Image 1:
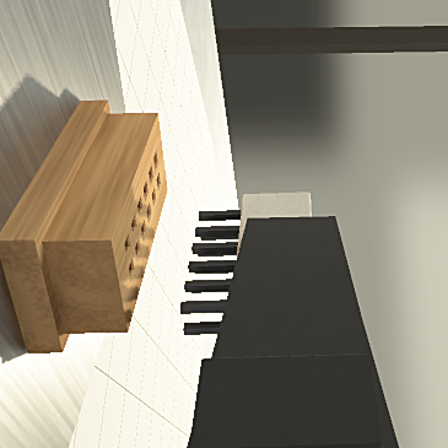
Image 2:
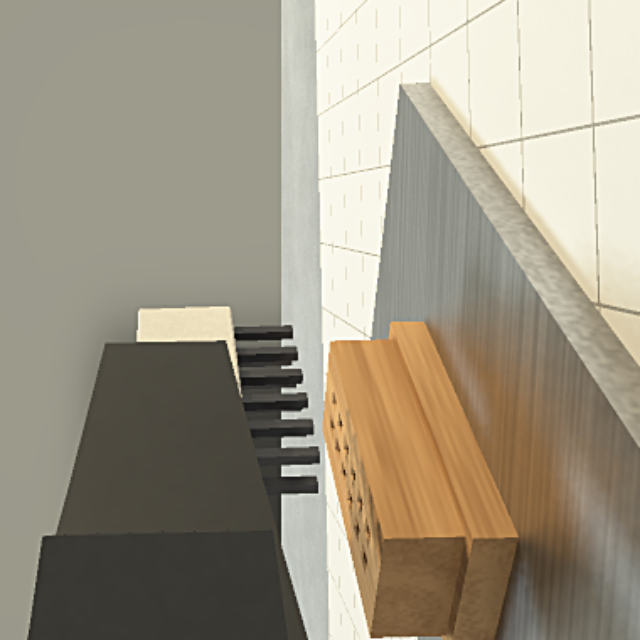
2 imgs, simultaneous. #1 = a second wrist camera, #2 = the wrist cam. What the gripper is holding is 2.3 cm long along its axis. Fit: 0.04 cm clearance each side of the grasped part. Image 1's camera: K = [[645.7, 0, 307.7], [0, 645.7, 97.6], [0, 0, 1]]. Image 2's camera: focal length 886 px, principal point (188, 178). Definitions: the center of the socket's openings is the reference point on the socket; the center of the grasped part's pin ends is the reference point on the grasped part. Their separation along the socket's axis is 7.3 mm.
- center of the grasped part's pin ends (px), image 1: (191, 268)
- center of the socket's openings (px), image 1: (144, 210)
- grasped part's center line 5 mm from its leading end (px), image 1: (218, 267)
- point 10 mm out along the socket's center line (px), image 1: (199, 209)
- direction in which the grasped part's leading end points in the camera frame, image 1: [-1.00, 0.03, -0.02]
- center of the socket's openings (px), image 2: (347, 474)
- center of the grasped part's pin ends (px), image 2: (303, 402)
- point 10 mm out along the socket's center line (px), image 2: (280, 476)
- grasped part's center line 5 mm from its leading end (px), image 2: (268, 403)
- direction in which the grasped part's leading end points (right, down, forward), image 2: [1.00, -0.03, 0.02]
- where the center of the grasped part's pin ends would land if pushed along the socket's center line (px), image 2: (355, 401)
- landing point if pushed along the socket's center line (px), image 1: (153, 268)

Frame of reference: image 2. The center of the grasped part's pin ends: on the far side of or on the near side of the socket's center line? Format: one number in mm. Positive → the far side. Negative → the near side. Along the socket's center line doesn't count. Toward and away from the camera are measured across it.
-9.7

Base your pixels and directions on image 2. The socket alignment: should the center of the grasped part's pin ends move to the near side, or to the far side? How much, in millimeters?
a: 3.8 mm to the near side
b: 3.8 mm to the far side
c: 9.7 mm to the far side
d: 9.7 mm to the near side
c

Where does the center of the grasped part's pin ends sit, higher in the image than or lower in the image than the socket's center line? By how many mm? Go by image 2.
higher, 10.2 mm

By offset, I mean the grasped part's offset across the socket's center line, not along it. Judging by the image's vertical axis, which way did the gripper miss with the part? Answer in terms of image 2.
Up

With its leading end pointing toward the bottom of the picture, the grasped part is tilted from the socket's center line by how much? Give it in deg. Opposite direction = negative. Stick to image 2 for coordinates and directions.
-1

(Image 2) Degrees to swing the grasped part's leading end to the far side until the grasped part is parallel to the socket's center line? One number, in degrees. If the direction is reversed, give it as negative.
1
